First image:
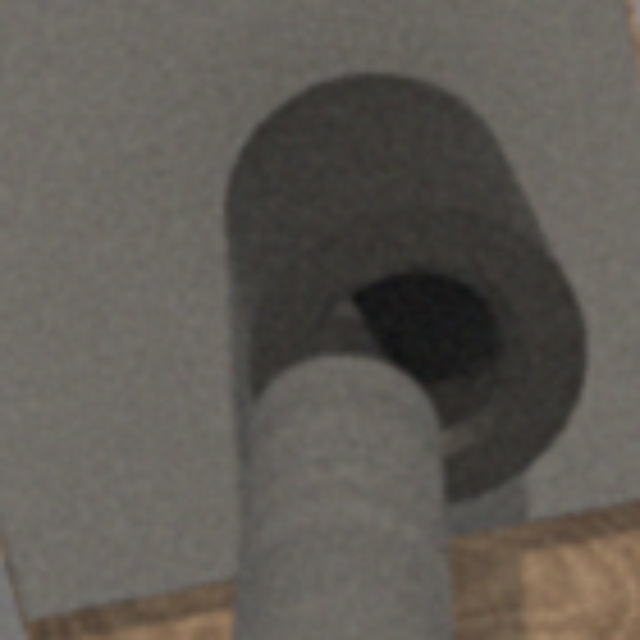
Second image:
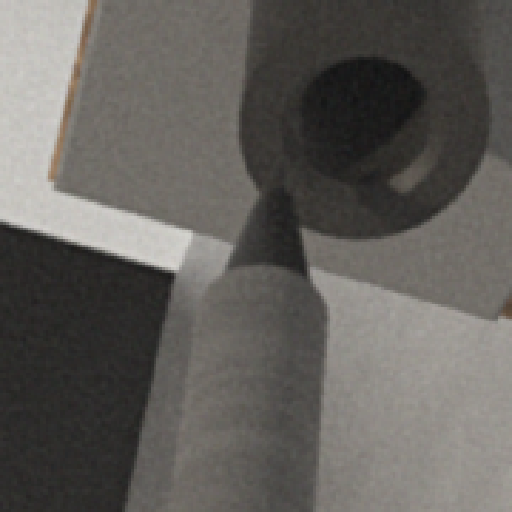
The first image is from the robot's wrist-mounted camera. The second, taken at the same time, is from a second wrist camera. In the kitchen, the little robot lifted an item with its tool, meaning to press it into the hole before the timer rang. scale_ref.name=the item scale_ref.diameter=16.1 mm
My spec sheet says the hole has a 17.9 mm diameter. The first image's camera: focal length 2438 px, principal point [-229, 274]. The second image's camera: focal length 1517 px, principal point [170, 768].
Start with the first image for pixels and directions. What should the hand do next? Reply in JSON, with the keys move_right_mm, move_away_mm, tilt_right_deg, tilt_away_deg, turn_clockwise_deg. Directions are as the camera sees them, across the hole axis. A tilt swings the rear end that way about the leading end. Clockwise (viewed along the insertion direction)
{"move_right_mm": 5.1, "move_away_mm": 9.7, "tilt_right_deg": 6, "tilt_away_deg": 0, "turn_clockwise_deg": 0}
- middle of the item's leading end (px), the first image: [344, 306]
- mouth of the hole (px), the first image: [416, 361]
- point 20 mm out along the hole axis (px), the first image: [444, 450]
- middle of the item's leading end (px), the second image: [278, 167]
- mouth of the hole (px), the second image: [363, 130]
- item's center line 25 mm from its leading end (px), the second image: [264, 302]
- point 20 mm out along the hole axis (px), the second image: [360, 220]
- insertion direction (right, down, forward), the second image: [0.09, -0.80, 0.59]
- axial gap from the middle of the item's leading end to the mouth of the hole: 4.7 mm
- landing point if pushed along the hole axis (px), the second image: [280, 147]
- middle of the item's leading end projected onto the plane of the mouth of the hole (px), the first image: [339, 288]

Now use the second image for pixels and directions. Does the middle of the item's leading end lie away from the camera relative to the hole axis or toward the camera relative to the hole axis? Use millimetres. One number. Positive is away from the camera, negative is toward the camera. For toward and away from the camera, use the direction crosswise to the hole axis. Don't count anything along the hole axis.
2.7

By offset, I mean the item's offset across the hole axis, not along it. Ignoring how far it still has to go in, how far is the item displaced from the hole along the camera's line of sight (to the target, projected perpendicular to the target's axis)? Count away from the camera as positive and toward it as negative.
+2.7 mm
